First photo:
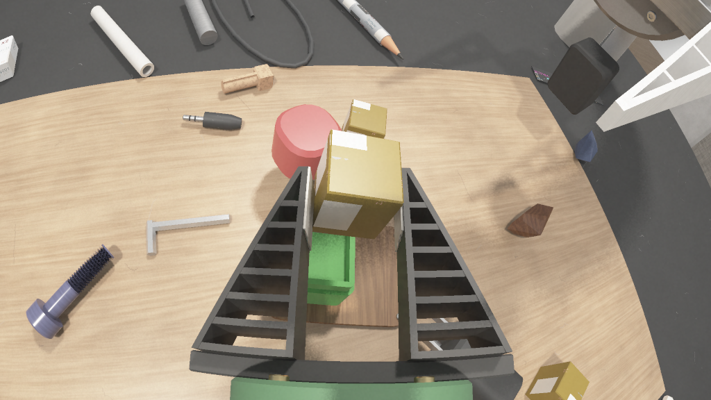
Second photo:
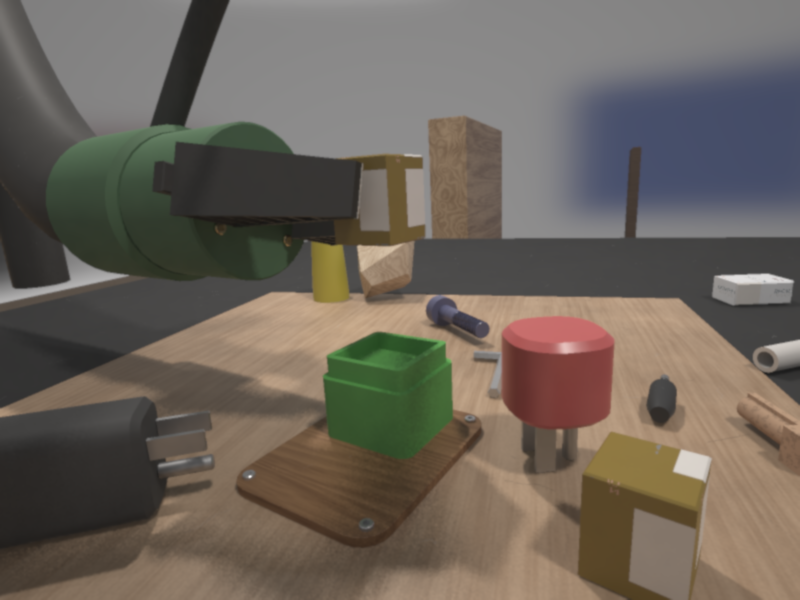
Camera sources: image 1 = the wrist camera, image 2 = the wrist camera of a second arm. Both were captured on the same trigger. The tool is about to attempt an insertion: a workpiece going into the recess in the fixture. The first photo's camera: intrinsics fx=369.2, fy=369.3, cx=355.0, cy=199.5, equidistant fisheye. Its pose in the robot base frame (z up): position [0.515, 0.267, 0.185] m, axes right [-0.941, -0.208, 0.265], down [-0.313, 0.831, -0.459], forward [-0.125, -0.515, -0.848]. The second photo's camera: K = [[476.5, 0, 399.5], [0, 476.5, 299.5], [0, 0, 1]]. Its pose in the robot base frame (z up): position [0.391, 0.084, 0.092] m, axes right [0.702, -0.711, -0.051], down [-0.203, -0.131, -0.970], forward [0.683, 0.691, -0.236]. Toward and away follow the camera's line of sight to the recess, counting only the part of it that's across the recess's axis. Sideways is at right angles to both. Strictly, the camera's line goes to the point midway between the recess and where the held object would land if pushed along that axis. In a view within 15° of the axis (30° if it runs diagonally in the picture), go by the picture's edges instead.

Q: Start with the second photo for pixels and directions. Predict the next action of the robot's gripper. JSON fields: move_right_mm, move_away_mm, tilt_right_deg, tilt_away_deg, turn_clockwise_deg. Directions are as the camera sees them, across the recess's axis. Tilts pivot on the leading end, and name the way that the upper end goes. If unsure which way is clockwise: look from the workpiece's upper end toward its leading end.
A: {"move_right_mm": -0.2, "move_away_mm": 2.0, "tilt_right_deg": 0, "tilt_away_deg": 0, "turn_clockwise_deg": 0}
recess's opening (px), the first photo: (319, 248)
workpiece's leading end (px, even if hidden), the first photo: (343, 207)
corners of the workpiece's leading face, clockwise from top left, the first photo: (316, 177), (371, 185), (372, 238), (312, 231)
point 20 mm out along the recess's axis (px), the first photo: (328, 231)
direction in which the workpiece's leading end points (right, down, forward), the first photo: [-0.26, 0.46, 0.85]
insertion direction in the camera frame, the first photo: [-0.27, 0.46, 0.85]
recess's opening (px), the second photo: (387, 348)
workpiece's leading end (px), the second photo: (381, 241)
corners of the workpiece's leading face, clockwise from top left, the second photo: (338, 244), (374, 237), (423, 238), (390, 246)
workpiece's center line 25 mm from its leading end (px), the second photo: (377, 165)
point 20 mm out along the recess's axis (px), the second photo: (384, 295)
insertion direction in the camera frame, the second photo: [0.05, 0.97, 0.24]
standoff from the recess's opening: 39 mm
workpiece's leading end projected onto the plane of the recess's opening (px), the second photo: (388, 350)
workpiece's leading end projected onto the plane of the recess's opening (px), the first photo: (322, 246)
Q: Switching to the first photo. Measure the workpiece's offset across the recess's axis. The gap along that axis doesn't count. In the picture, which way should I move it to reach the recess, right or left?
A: left
